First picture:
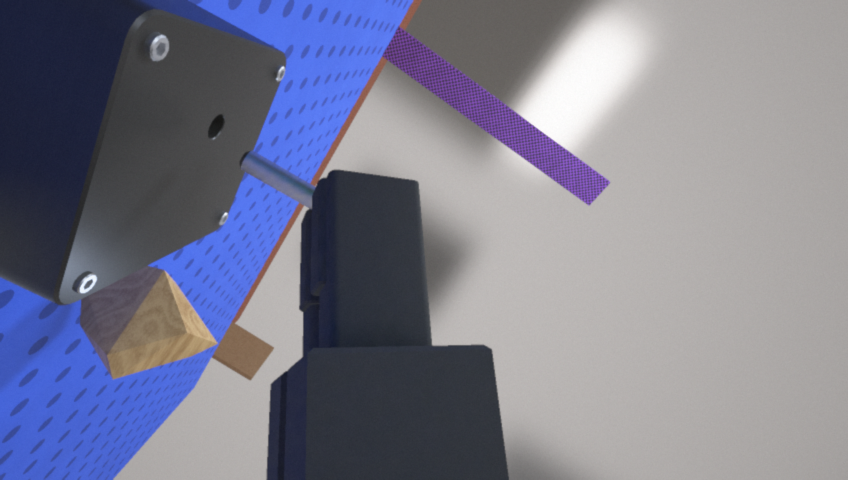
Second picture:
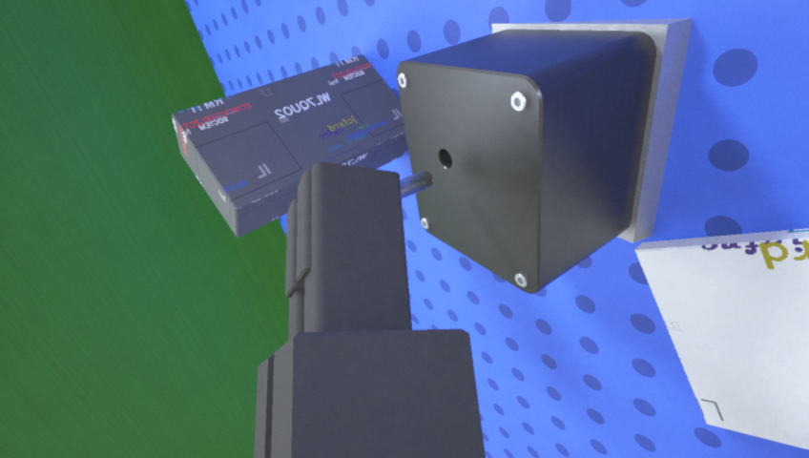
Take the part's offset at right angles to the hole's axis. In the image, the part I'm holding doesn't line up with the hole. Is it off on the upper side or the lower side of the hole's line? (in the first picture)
lower
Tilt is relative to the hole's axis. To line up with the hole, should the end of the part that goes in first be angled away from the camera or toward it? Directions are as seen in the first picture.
away
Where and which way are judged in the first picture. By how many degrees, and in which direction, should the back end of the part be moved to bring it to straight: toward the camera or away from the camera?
6°, toward the camera
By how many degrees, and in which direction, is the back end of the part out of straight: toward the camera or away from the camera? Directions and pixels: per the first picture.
6°, away from the camera
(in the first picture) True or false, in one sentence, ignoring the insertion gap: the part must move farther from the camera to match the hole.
True, it must move farther from the camera.
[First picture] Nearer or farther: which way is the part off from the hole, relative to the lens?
Nearer
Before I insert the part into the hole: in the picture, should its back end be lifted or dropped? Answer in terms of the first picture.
Lifted
